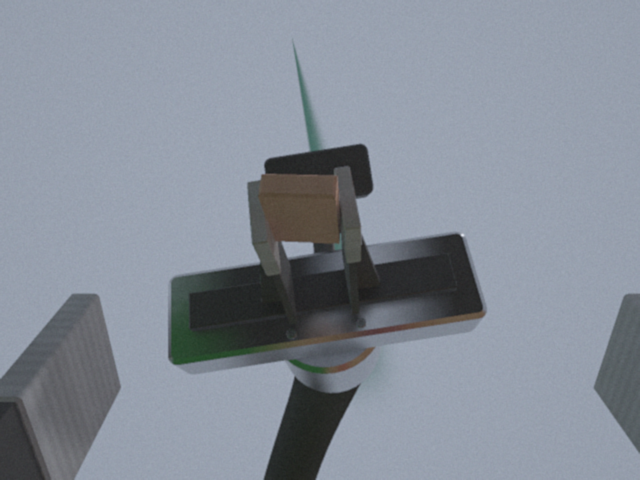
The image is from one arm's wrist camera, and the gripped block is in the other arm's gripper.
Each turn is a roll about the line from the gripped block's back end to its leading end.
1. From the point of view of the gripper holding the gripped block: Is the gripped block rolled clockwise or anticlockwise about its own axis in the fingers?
Anticlockwise
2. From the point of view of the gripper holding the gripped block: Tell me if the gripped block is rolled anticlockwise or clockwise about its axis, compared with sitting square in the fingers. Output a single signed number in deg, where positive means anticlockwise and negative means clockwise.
12
